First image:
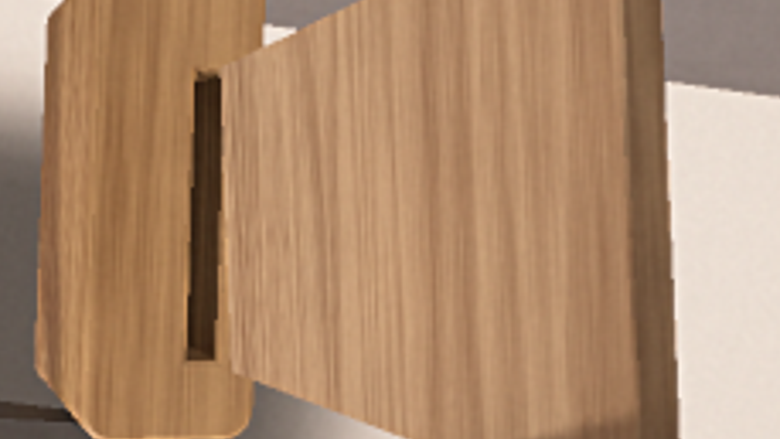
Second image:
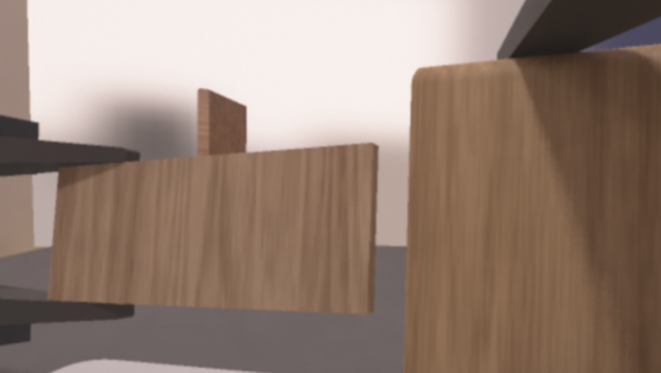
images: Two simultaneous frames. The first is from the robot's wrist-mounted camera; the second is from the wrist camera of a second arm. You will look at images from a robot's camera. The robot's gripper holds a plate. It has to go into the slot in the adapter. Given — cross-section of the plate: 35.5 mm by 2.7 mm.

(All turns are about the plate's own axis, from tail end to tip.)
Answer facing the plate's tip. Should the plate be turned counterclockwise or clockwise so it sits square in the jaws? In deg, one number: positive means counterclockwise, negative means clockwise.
+4
